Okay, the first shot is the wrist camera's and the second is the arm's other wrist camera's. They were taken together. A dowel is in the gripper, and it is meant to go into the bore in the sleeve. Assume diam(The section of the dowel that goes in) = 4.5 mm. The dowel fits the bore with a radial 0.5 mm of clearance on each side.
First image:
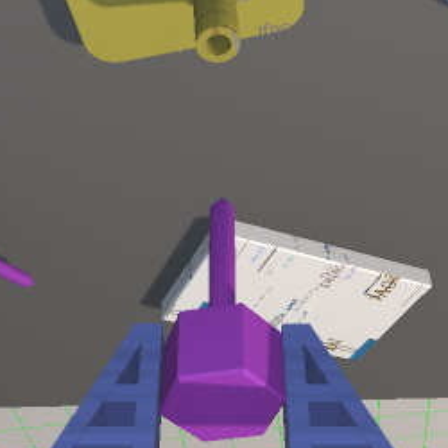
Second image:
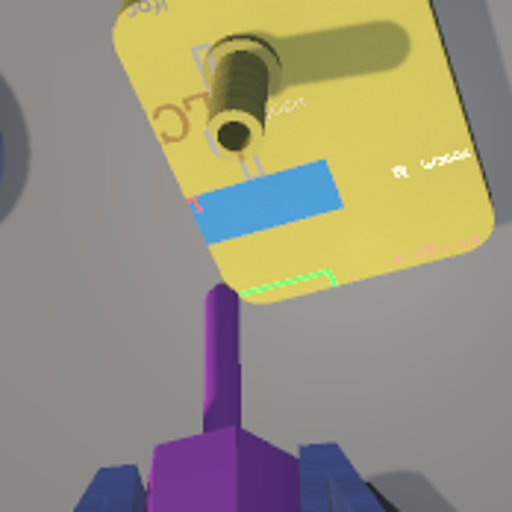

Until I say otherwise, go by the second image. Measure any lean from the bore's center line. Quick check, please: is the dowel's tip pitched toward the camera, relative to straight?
Yes
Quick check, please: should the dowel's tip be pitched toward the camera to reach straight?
No
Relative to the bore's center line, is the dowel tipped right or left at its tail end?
right
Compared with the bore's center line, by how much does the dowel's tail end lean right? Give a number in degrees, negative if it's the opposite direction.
4
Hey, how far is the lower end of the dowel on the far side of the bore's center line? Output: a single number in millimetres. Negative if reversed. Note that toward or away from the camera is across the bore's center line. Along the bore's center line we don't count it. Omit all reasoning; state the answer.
-2
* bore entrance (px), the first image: [218, 45]
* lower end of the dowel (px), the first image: [222, 200]
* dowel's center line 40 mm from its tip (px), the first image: [222, 380]
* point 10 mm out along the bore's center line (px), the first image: [220, 76]
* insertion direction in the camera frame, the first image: [-0.05, -0.74, 0.67]
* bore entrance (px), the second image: [234, 136]
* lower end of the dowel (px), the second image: [222, 285]
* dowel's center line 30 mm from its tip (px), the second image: [222, 463]
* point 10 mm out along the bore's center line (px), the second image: [230, 170]
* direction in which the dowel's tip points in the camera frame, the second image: [0.00, -0.68, 0.74]
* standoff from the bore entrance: 42 mm
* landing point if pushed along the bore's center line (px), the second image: [240, 123]
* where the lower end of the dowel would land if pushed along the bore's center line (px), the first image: [211, 53]
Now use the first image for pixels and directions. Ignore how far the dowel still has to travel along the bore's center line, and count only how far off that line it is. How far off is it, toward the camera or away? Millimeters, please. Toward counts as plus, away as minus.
-2 mm
